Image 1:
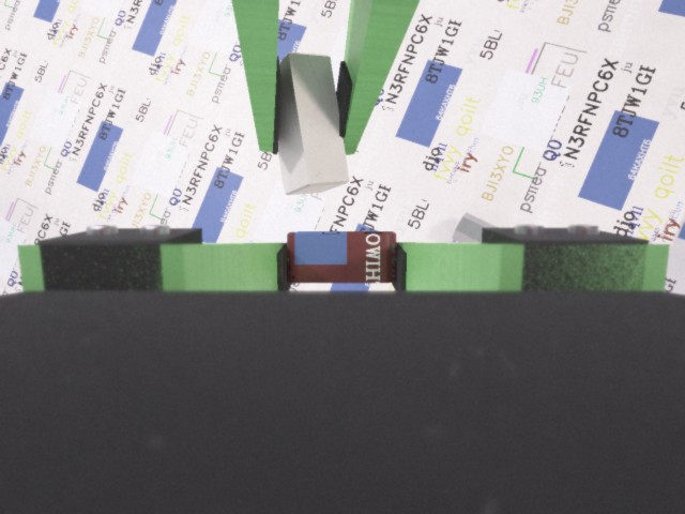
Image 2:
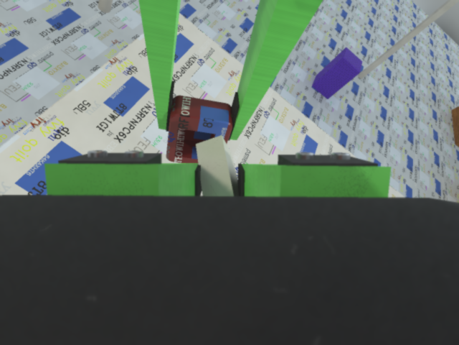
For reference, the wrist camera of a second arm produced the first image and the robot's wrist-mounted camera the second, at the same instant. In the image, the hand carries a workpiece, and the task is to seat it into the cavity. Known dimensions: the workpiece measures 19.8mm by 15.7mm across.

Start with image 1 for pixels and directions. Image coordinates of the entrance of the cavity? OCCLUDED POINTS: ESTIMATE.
[345, 232]
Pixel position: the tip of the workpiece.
[316, 189]
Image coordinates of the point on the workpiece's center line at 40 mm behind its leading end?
[298, 76]
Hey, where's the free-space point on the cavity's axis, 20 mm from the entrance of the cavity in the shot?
[345, 181]
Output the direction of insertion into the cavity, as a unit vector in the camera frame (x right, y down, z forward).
[0.00, 1.00, 0.03]
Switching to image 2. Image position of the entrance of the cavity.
[194, 145]
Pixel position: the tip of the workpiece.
[214, 148]
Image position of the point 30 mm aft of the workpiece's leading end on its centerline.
[222, 191]
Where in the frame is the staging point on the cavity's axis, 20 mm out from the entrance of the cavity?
[192, 170]
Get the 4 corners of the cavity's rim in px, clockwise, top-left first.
[178, 128], [215, 134], [208, 160], [174, 156]
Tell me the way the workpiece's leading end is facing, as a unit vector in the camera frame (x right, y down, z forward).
[-0.16, -0.82, 0.56]
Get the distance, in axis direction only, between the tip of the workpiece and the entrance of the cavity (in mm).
15 mm
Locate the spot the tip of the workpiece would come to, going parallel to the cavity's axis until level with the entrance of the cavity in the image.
[214, 130]
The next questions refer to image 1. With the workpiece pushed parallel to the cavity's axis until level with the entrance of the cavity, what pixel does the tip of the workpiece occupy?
[316, 231]
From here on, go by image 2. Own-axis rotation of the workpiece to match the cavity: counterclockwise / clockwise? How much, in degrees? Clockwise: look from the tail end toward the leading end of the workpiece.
Clockwise, 31°
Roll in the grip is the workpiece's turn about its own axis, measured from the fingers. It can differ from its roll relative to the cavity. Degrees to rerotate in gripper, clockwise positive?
+20°
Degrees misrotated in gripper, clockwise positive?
-20°
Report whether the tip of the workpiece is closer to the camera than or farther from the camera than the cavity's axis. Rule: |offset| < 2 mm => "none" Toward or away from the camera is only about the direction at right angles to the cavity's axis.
Closer
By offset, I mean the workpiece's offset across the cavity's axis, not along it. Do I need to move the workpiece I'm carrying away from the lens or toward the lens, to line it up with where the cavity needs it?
I need to move it away from the lens.
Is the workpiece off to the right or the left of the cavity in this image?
The right
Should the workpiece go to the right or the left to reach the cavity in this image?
The left
